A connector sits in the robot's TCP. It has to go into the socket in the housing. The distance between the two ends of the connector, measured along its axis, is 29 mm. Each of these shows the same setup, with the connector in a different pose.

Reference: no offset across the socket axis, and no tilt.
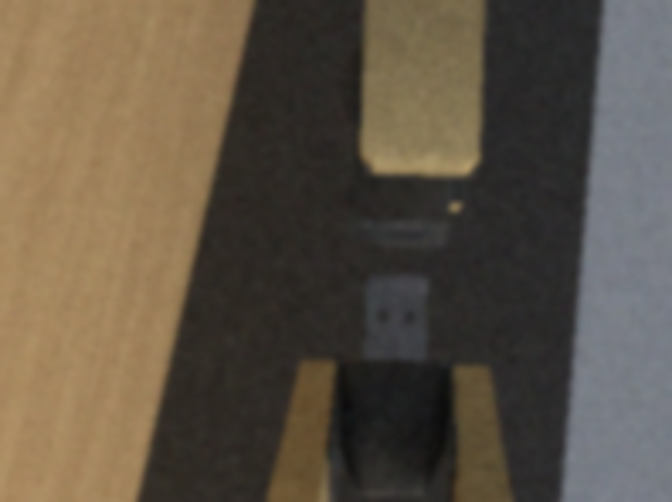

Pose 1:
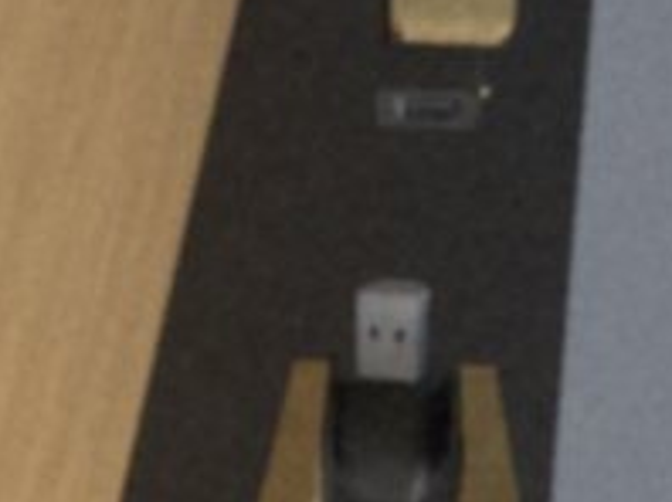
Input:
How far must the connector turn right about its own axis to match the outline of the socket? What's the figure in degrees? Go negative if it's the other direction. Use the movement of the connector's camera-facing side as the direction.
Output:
18
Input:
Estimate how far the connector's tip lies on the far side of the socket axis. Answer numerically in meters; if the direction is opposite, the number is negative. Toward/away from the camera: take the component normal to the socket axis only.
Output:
0.0010
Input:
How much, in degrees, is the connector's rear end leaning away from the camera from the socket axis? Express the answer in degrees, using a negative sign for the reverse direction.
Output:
24
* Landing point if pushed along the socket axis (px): [402, 112]

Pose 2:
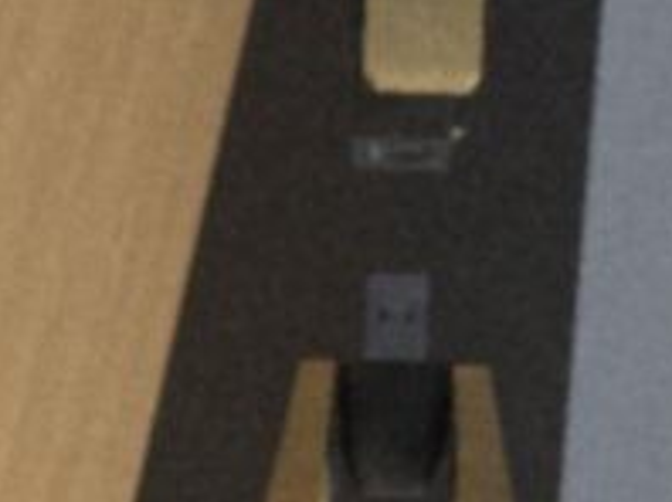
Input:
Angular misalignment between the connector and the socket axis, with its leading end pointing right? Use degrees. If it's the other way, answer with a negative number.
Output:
0
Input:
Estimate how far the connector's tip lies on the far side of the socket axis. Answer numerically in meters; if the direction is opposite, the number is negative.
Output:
0.0000
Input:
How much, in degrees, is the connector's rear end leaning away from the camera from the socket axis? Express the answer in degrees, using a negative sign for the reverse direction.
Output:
0
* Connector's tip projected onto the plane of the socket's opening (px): [401, 154]

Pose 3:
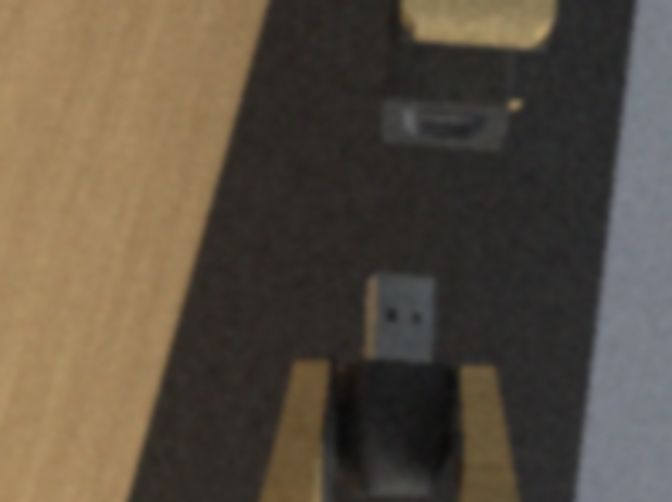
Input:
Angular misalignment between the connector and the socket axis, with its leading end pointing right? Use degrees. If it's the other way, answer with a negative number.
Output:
-2
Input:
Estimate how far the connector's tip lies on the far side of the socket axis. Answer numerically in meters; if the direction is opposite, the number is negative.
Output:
0.0342
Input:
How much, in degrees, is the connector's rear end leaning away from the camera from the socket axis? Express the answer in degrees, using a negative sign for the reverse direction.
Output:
0
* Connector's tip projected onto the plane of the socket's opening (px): [402, 212]

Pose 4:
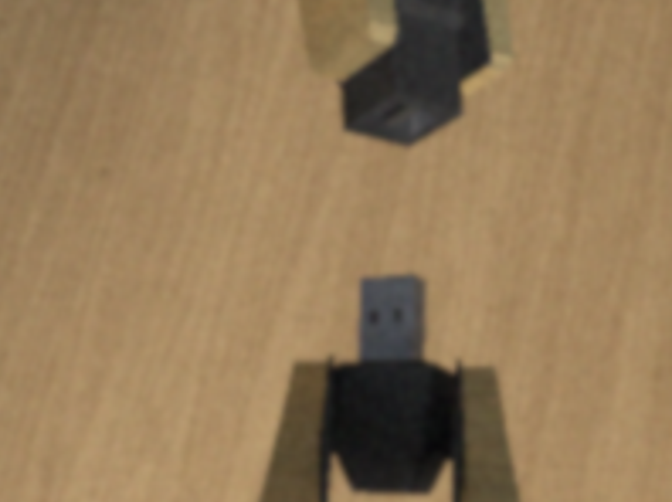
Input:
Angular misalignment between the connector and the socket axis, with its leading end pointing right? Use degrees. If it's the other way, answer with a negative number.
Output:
6
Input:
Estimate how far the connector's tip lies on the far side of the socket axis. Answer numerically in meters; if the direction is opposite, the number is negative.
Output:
-0.0036
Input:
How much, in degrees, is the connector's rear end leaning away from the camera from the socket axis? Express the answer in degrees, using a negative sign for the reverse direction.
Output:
4
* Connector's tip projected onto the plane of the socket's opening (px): [385, 111]

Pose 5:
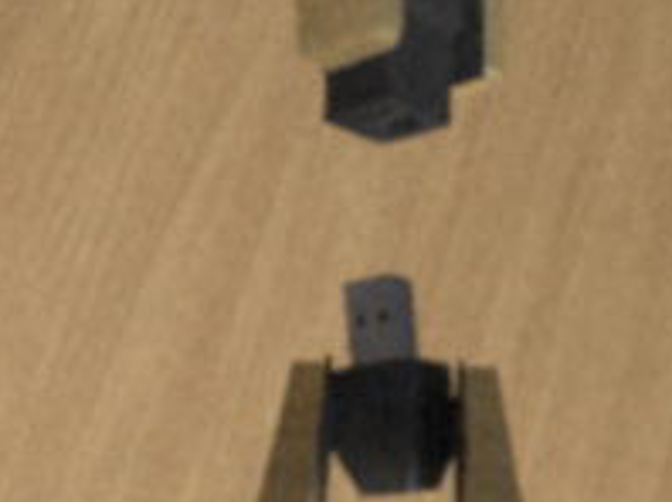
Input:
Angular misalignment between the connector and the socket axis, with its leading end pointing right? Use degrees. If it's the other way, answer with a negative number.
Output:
-7
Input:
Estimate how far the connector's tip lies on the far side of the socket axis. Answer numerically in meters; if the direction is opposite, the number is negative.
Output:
0.0001
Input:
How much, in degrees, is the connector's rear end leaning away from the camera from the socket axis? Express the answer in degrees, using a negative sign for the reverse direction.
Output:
0
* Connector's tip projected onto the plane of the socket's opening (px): [386, 123]

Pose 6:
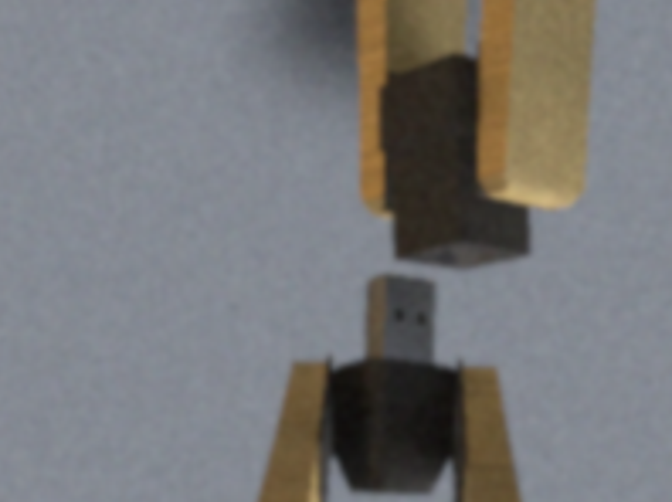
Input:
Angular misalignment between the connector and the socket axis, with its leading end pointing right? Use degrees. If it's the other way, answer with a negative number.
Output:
3
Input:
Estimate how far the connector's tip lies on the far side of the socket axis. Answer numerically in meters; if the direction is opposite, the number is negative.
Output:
0.0090
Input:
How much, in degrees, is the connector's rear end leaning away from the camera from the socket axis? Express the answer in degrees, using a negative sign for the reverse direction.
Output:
-3
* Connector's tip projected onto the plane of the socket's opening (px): [397, 272]

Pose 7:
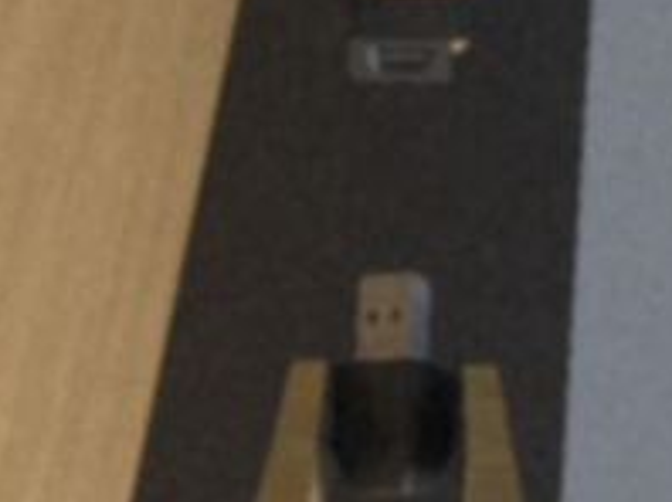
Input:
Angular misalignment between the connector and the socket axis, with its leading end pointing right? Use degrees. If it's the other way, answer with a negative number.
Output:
2
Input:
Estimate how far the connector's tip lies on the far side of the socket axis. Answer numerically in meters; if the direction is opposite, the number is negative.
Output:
0.0087
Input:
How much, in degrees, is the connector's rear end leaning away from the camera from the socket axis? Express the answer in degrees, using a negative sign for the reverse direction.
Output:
0
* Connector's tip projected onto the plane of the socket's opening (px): [401, 87]
